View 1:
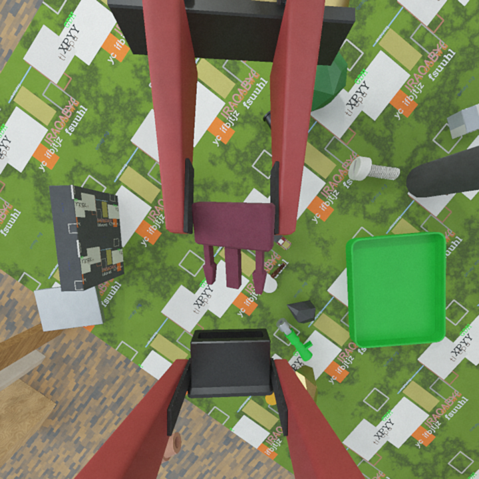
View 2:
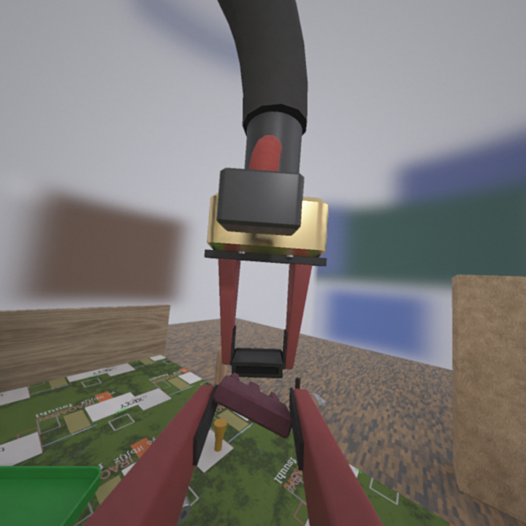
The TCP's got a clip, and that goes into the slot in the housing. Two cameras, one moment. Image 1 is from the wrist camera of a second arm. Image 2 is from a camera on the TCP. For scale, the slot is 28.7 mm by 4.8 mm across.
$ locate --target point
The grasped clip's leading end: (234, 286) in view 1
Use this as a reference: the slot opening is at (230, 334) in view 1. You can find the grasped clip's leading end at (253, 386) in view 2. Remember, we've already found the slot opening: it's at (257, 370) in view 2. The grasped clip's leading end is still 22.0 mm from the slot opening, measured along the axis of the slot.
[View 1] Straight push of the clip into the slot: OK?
No. Swing the clip's back end 2° right and 15° farther from the camera, pivoting on its leading end. Turn it 23° counterclockwise, as seen from its back end. Shift the clip 1.5 mm left and 0.8 mm farther from the camera. Then guide it straight in.
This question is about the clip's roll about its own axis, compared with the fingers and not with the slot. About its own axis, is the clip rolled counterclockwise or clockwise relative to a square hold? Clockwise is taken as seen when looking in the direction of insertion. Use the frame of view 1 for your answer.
clockwise
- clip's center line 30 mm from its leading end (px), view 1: (231, 218)
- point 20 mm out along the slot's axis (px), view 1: (230, 290)
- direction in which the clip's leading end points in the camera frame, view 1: [0.02, 0.95, 0.32]
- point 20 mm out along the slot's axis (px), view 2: (256, 386)
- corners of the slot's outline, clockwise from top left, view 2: (235, 365), (279, 367), (278, 374), (235, 373)
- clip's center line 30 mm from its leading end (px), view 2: (252, 405)
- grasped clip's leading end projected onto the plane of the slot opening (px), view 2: (254, 368)
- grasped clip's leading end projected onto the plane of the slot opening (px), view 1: (234, 335)
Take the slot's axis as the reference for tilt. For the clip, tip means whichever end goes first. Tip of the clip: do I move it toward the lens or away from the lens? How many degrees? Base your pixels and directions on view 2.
Toward the lens, 15°
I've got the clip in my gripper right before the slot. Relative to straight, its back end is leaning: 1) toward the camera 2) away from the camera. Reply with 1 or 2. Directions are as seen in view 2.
1
